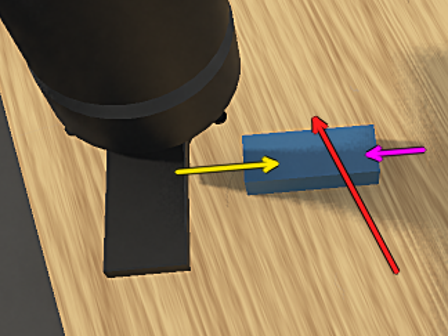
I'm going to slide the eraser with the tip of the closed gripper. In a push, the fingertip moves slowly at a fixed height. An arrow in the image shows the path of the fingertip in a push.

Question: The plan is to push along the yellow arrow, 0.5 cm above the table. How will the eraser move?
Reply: It slides along with almost no turn.
